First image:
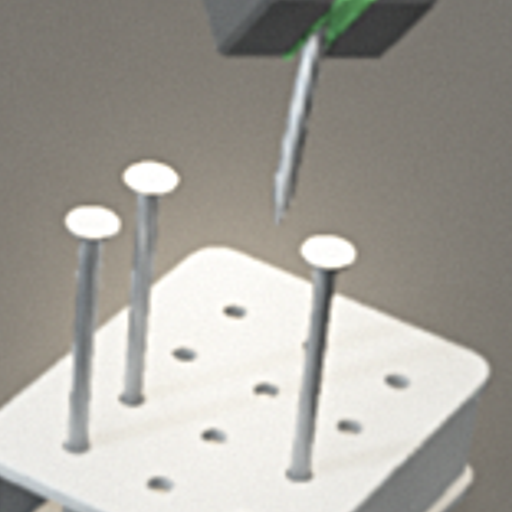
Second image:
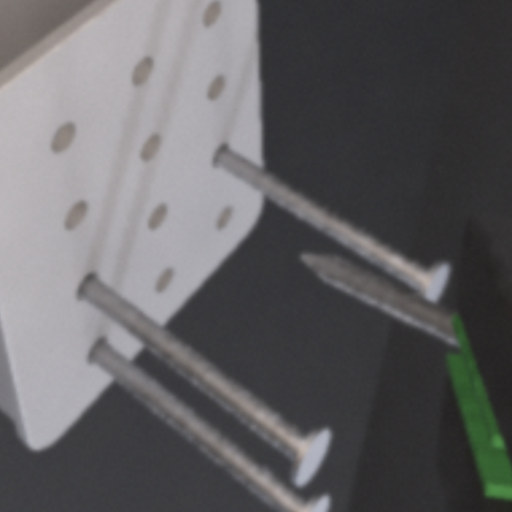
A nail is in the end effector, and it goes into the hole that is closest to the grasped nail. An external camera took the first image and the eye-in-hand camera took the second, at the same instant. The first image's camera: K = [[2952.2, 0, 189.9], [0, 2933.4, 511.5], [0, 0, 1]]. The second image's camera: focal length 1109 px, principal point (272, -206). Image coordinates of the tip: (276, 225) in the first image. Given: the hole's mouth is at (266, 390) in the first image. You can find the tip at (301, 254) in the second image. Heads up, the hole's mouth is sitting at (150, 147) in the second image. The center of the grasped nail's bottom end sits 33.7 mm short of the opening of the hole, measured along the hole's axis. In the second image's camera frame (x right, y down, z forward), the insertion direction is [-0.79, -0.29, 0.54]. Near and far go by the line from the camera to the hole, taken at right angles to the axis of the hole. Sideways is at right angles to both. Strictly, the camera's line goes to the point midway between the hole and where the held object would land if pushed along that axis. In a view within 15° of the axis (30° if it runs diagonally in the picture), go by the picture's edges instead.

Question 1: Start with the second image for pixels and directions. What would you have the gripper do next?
Tilt the nail's rear end 6° down in the image and 14° away from the camera, pivoting on its tip. Shift the nail 1.4 mm up in the image and 2.5 mm away from the camera. Then guide it straight in.
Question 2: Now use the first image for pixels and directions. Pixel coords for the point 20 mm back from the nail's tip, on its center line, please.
(299, 115)
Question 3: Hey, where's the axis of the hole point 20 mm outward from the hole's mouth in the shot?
(277, 298)
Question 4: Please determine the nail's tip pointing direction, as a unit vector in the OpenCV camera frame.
[-0.18, 0.89, 0.42]
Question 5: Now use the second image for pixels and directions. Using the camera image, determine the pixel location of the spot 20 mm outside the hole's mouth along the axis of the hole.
(242, 205)
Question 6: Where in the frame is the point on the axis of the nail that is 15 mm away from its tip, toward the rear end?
(381, 292)
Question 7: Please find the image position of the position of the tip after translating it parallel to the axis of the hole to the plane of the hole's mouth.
(139, 150)
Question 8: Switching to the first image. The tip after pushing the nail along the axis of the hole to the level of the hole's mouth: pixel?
(258, 381)
